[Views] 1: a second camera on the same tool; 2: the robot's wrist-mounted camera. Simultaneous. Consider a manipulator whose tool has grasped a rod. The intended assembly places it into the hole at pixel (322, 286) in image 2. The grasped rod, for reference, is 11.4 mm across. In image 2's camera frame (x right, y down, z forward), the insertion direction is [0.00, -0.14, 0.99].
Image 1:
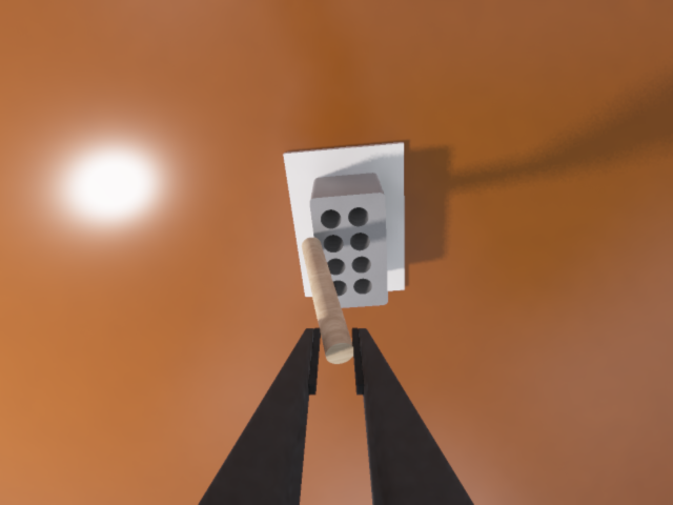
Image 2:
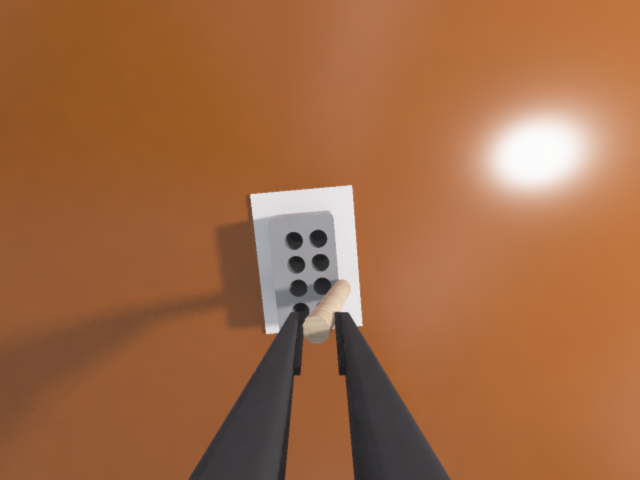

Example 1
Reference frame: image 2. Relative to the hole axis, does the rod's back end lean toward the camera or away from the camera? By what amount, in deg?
6° toward

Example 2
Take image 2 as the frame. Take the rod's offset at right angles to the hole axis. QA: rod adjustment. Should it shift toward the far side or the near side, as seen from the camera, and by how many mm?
Near side, 2 mm

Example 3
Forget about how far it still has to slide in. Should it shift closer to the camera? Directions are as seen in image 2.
Yes

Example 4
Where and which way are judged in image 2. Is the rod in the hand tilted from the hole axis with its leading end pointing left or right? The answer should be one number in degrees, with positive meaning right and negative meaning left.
10

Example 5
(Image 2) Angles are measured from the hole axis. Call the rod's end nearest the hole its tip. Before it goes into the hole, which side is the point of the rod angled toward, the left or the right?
It's angled toward the right.
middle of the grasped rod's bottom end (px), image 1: [311, 245]
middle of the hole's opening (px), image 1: [333, 243]
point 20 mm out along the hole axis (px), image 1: [333, 260]
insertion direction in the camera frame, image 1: [0.00, -0.47, 0.88]
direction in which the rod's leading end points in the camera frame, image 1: [-0.19, -0.52, 0.83]
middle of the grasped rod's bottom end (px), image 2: [342, 288]
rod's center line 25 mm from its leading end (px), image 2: [336, 297]
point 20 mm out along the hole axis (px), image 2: [322, 295]
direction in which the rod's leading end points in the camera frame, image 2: [0.19, -0.07, 0.98]
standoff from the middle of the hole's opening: 3 mm
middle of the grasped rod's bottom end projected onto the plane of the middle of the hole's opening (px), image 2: [342, 286]
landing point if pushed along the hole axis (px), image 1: [311, 243]

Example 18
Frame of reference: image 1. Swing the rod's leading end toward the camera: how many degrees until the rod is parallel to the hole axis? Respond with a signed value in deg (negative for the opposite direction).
-3
